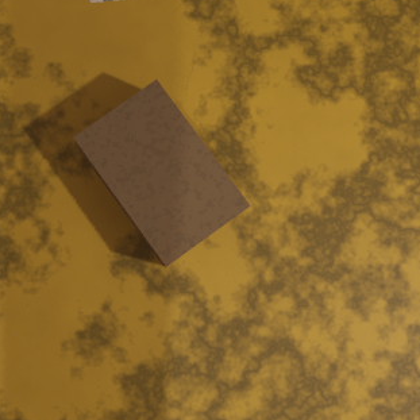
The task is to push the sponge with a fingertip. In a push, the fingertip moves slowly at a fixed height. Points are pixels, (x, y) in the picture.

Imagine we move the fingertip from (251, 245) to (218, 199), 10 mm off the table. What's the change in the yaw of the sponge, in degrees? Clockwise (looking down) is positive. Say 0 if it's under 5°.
-7
